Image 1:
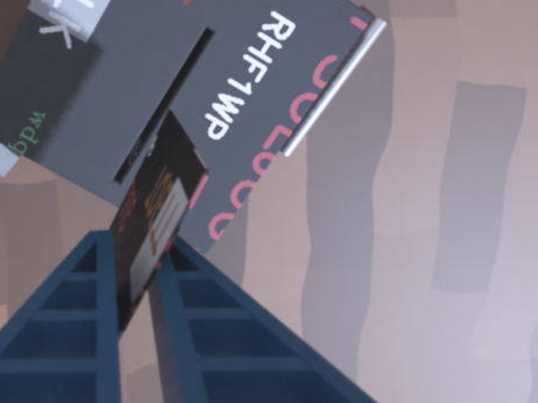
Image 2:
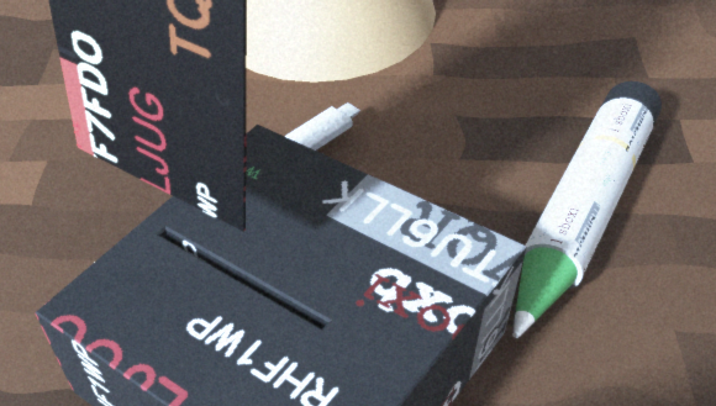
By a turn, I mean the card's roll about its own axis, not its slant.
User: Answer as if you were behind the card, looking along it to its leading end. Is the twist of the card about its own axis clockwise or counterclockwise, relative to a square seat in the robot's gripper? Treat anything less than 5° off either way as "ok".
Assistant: clockwise
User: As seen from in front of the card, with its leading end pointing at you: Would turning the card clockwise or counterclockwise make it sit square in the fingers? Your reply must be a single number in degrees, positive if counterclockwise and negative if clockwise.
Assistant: -26
